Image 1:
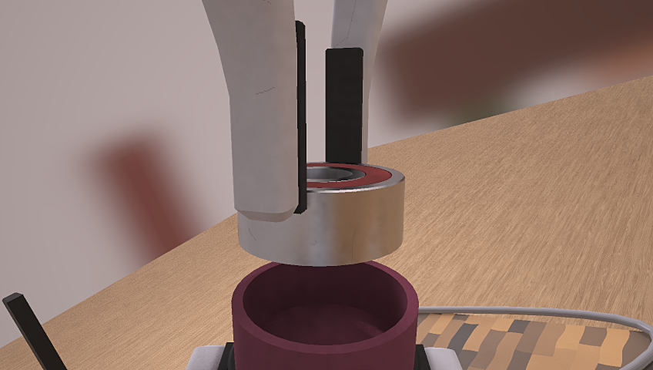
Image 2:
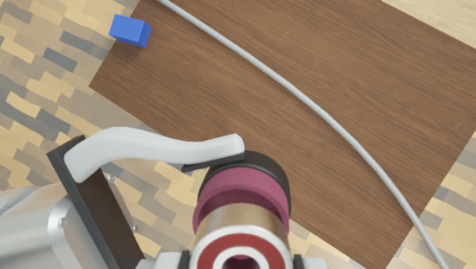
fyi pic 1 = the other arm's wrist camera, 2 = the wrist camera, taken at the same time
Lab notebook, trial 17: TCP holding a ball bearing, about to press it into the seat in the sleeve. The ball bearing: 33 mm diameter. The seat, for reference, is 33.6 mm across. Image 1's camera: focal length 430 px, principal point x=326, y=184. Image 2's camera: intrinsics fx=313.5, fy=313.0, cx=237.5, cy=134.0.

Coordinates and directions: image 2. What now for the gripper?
Swing the ball bearing's back end 4.3 degrees to the left and 2.6 degrees away from the viewer, pivoting on its leading end. Shift the ball bearing 1.6 mm to the left and 1.9 mm away from the viewer. Then slide it straight in.
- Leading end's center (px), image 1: x=320, y=235
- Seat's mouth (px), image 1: x=325, y=293
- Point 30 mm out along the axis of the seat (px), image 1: x=326, y=150
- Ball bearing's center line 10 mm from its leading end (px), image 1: x=320, y=187
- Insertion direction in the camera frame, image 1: [-0.01, 0.96, 0.28]
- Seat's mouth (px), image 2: x=240, y=227
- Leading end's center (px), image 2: x=241, y=244
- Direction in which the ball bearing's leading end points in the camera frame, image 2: [0.03, -0.31, 0.95]
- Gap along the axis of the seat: 12.0 mm
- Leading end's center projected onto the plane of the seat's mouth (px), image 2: x=244, y=223
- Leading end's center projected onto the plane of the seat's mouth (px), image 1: x=320, y=287

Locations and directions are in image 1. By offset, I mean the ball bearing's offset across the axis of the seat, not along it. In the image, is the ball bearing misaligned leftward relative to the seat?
Yes

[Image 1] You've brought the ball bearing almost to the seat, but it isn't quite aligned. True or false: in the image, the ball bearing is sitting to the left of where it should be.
True
